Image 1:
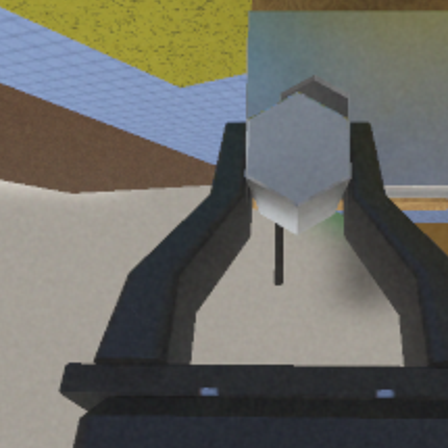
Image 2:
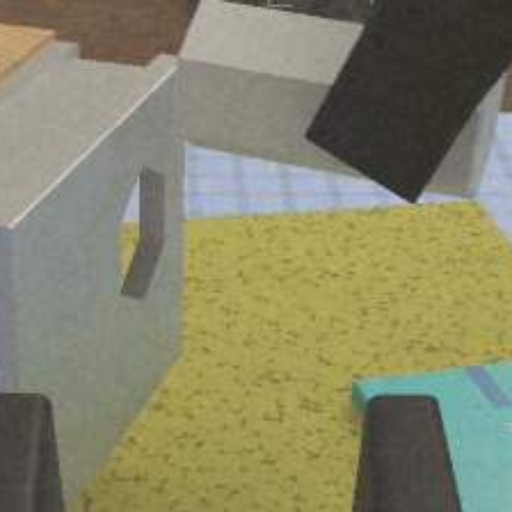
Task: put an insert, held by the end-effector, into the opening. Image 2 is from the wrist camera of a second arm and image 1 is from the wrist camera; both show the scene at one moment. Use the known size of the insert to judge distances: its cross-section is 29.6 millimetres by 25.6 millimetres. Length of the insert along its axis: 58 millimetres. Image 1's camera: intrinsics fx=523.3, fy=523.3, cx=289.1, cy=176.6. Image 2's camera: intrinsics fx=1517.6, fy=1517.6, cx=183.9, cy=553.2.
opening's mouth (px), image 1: [314, 112]
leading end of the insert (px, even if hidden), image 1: [297, 193]
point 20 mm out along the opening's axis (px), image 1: [316, 94]
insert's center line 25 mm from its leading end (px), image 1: [297, 177]
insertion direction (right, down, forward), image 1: [0.01, 0.18, 0.98]
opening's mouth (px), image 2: [143, 234]
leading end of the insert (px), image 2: [195, 73]
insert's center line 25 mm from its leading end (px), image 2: [318, 96]
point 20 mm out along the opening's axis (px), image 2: [235, 249]
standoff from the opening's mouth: 8.6 mm
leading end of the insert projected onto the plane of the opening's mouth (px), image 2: [154, 68]
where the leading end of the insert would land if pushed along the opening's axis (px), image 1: [297, 197]
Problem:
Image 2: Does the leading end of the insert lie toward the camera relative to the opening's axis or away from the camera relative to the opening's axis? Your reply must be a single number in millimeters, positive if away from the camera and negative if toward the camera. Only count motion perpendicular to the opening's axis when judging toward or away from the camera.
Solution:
-6.9
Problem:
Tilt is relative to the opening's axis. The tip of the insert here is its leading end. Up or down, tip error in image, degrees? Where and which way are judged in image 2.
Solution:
Up 3°
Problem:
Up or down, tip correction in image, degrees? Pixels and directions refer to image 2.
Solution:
Down 3°
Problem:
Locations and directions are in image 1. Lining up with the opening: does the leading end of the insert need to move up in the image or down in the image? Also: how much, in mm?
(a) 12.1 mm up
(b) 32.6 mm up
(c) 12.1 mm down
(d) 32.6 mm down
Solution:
b
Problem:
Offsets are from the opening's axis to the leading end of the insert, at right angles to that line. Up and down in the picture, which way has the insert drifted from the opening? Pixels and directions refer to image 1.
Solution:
Down
